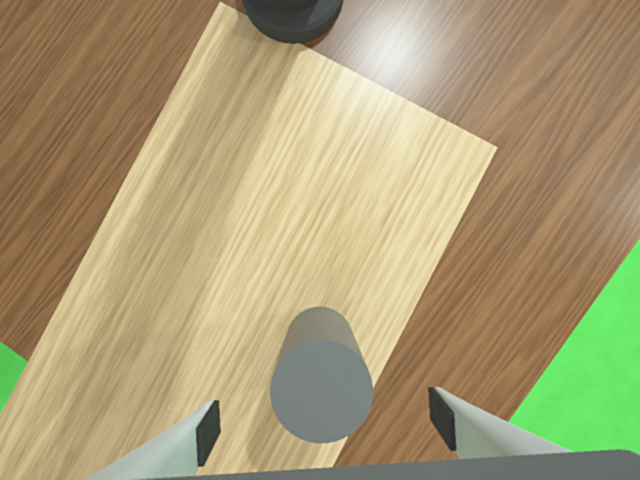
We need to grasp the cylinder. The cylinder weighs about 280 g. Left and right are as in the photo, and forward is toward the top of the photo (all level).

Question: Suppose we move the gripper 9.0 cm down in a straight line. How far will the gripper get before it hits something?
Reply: All the way
